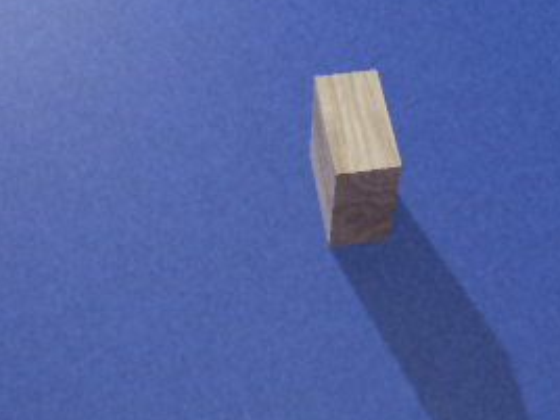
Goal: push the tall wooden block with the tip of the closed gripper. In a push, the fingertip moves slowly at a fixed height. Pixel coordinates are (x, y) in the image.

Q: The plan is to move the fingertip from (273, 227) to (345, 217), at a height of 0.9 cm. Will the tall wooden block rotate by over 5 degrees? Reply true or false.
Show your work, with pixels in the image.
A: In the image, it goes mostly right.
The center of mass is at (352, 160). Projected to the push's height, it's at (349, 187).
The push's line passes below the center of mass.
Pushing right, below the center of mass, turns it counterclockwise.
Answer: true
